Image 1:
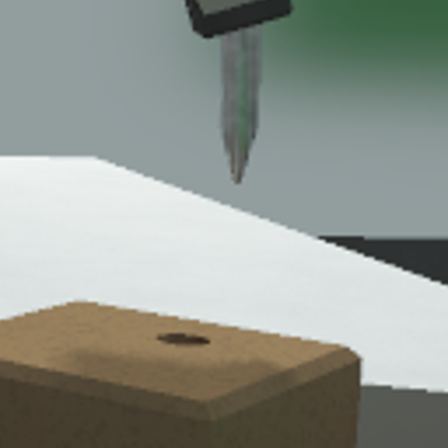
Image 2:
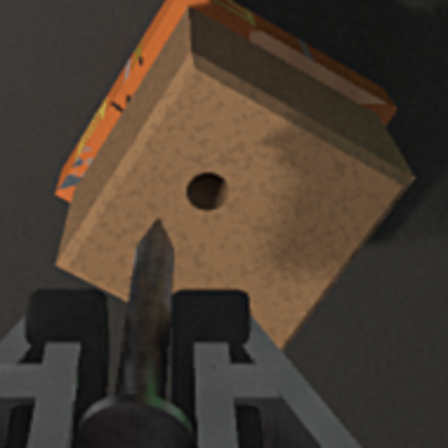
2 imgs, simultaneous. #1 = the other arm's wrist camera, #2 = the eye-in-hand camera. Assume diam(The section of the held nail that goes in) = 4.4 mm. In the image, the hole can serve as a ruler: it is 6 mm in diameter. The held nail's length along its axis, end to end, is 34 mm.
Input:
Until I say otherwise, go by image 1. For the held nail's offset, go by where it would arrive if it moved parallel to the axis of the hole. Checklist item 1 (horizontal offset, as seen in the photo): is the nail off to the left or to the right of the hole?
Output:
Right

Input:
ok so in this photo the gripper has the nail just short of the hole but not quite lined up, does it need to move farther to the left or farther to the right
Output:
farther to the left

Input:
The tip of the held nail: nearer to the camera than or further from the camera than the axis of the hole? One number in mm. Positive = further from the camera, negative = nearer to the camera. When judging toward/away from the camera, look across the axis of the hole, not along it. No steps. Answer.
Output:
7

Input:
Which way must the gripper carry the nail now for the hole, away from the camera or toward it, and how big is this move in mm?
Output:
Toward the camera, 7 mm.

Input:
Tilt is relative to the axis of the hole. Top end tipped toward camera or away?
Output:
away

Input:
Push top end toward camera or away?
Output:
toward

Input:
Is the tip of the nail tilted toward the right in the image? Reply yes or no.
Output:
yes
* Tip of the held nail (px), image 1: [237, 183]
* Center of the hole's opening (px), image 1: [183, 339]
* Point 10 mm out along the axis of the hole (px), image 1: [188, 251]
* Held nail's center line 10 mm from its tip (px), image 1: [239, 95]
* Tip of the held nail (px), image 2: [158, 220]
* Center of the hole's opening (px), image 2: [207, 191]
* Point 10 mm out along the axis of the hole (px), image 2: [210, 229]
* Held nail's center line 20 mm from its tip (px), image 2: [146, 334]
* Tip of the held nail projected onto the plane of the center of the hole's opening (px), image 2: [160, 156]
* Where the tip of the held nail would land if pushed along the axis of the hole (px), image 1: [227, 330]
